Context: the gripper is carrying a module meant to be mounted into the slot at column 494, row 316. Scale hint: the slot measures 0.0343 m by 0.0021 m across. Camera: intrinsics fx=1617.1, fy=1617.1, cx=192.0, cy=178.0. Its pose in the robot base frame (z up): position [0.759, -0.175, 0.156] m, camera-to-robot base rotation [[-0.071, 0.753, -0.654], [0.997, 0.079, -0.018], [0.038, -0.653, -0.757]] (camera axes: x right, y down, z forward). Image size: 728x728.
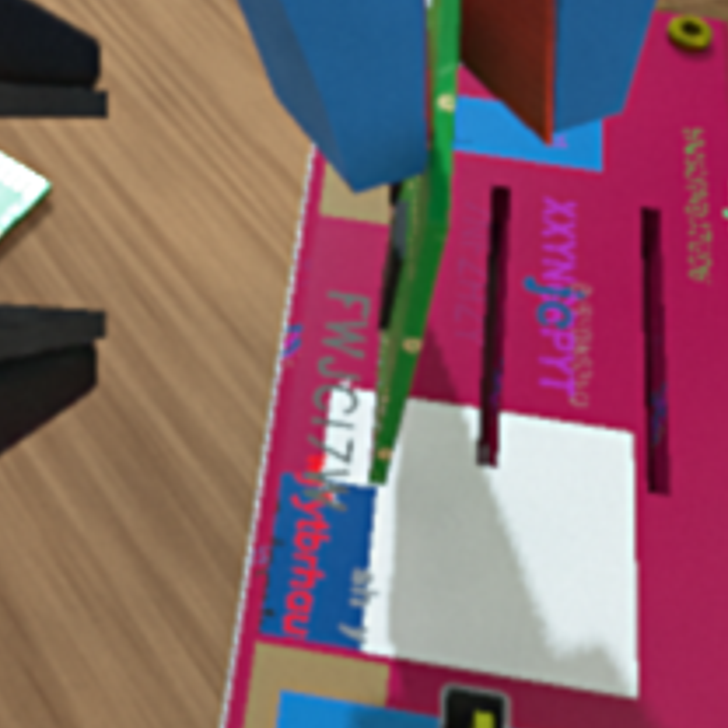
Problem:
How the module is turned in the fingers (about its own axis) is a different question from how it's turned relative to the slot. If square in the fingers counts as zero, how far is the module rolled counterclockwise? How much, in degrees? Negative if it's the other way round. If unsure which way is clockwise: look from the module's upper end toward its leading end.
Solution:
-29
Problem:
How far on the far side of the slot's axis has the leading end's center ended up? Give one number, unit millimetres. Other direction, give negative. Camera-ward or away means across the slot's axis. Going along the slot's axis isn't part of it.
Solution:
-10
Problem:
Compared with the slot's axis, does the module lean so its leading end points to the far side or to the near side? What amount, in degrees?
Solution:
Near side, 1°
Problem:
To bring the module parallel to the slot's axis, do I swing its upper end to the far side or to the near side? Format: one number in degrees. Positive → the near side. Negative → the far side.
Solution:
1
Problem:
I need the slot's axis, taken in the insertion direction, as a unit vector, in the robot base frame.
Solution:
[0.00, 0.00, -1.00]
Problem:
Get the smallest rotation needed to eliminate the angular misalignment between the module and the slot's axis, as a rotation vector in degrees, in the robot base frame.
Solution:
[0, 1, 0]
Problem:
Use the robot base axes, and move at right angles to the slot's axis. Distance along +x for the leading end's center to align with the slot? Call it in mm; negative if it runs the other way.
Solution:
-8
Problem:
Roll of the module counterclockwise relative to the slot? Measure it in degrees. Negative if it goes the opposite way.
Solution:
1
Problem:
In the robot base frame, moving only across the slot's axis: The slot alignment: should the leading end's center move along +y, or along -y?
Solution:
+y
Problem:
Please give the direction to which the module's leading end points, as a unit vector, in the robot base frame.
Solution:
[0.02, 0.00, -1.00]
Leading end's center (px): [388, 327]
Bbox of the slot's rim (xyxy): [475, 184, 511, 469]
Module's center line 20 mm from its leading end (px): [420, 180]
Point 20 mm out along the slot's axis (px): [535, 183]
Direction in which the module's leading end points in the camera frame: [-0.04, 0.67, 0.74]
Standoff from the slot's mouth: 8 mm
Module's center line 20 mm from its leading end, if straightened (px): [420, 184]
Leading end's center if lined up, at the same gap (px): [509, 268]
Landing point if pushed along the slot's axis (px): [378, 375]
